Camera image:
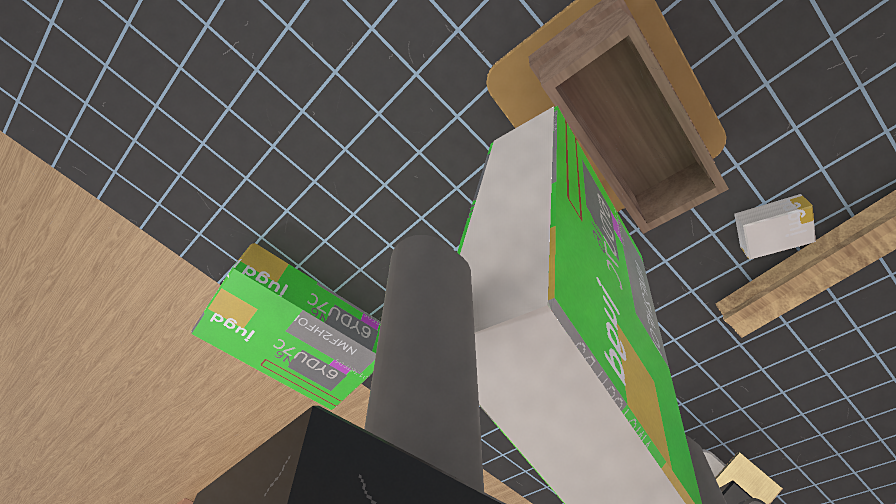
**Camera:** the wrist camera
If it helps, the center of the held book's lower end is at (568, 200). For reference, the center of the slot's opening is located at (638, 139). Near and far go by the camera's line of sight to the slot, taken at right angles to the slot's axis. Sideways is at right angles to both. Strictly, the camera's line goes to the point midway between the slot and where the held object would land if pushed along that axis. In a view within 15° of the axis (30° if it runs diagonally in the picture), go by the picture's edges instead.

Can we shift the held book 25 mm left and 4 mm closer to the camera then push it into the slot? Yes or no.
No. That move goes the wrong way. Swing the held book's tail end 4° right and 2° farther from the camera, pivoting on its leading end. Roll it 4° counterclockwise, as seen from its tail end. Move the held book 25 mm right and 4 mm closer to the camera. Then push it straight in.
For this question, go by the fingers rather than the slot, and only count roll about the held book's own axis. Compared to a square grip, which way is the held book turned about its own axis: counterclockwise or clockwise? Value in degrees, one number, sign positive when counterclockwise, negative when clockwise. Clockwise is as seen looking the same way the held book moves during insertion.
-10
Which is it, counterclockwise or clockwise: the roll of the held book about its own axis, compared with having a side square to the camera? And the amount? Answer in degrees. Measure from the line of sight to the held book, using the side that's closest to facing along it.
counterclockwise, 26°
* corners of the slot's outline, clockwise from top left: (554, 87), (628, 35), (716, 187), (647, 223)
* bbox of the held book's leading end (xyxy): [494, 107, 637, 276]
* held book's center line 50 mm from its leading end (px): (572, 306)
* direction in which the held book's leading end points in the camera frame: [0.19, -0.55, 0.81]
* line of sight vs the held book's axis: 28°
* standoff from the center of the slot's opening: 14 mm
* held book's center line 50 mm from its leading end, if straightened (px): (590, 308)
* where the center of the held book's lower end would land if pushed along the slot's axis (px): (564, 179)
